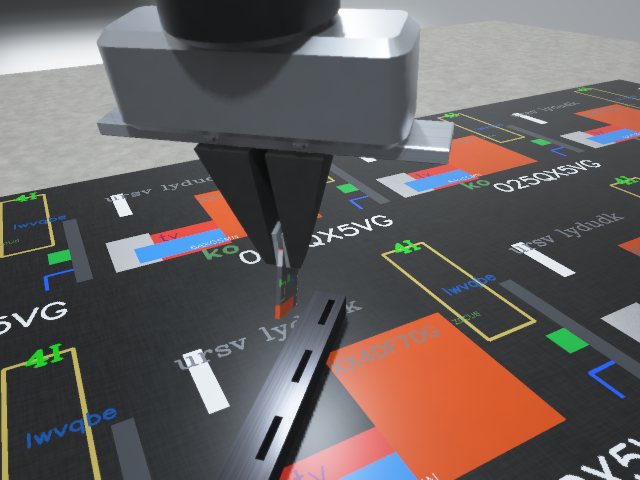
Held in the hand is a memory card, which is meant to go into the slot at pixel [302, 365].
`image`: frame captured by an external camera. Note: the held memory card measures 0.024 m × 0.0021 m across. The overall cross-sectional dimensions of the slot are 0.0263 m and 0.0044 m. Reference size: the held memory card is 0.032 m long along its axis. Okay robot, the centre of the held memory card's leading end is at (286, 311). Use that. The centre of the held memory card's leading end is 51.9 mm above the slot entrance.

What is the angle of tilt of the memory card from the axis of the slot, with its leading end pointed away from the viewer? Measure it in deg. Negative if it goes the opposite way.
-19
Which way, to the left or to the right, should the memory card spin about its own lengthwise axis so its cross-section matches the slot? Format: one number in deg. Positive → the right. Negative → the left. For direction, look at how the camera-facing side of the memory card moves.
0
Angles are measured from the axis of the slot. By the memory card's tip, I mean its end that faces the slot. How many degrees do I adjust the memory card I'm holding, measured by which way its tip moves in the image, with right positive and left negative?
6°
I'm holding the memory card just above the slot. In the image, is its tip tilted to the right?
No
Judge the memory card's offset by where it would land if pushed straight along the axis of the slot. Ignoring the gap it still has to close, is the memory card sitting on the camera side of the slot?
Yes
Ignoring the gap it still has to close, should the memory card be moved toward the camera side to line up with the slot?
No
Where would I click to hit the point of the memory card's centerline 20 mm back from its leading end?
(288, 270)
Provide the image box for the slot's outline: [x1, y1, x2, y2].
[290, 349, 312, 383]
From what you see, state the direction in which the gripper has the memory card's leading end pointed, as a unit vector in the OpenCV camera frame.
[-0.06, 0.98, 0.17]
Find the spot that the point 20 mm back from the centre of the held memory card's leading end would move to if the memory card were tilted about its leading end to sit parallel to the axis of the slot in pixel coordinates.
(283, 275)
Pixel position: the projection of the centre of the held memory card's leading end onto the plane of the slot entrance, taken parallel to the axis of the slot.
(291, 393)
